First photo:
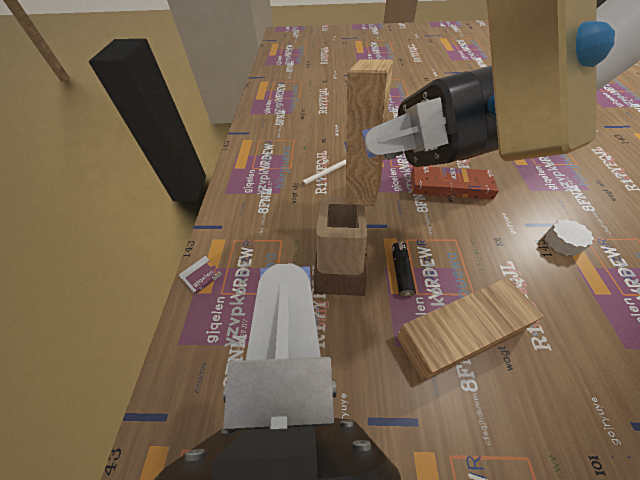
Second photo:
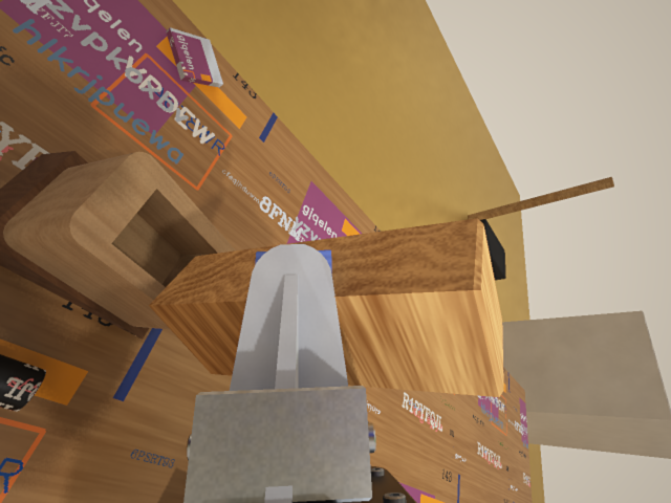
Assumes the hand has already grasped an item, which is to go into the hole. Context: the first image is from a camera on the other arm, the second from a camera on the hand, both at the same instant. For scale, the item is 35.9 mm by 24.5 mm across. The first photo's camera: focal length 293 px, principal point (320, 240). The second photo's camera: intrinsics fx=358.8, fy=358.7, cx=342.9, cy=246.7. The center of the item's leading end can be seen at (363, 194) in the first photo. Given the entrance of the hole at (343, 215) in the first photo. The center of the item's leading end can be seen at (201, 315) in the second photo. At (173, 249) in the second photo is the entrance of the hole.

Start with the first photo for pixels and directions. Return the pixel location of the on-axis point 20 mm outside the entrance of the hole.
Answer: (343, 194)

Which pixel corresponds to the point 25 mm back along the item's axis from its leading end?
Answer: (365, 168)

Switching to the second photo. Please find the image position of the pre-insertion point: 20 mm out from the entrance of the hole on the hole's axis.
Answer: (212, 247)

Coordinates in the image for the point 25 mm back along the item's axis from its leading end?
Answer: (253, 313)

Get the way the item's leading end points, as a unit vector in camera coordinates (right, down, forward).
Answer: [-0.88, 0.10, 0.46]

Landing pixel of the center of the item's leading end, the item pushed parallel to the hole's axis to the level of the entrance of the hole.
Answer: (179, 314)

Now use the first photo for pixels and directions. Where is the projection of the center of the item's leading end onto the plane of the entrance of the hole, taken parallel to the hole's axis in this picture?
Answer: (362, 205)

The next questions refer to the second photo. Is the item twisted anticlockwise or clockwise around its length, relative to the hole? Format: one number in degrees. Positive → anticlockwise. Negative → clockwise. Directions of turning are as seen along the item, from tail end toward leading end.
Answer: -12

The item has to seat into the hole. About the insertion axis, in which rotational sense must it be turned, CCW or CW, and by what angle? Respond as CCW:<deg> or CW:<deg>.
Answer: CCW:12

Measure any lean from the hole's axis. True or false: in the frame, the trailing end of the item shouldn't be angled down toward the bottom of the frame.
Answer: False

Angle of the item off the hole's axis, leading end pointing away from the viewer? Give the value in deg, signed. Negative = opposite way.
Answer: +2

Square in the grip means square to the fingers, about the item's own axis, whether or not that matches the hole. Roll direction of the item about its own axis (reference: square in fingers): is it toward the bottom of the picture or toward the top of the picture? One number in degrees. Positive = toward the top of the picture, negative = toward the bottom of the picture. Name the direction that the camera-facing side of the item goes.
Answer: +28

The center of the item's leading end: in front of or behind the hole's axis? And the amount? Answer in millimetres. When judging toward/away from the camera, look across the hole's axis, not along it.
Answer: 4.4 mm behind

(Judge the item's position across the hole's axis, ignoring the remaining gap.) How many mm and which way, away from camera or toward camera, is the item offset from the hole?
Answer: 4.4 mm away from the camera.

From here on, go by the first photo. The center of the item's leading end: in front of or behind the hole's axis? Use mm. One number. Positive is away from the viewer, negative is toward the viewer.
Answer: +18.3

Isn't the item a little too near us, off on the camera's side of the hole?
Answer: No

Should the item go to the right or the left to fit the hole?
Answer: It should go to the left.

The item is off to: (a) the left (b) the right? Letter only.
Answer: b

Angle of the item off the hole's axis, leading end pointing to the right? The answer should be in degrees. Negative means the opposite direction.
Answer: +1
